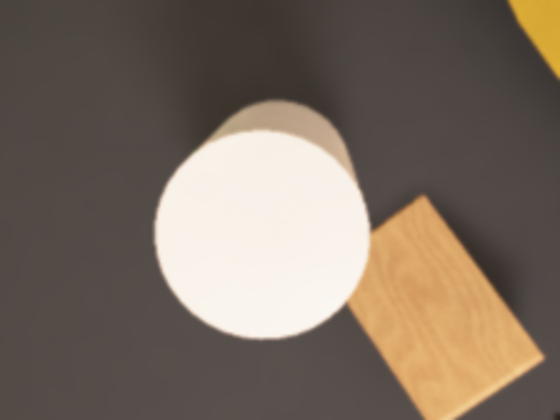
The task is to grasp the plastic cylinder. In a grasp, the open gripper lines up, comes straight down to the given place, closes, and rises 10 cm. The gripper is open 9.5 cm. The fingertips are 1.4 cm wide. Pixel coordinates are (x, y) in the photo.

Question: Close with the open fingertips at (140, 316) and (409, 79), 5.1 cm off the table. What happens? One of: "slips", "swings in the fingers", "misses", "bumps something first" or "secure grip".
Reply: secure grip
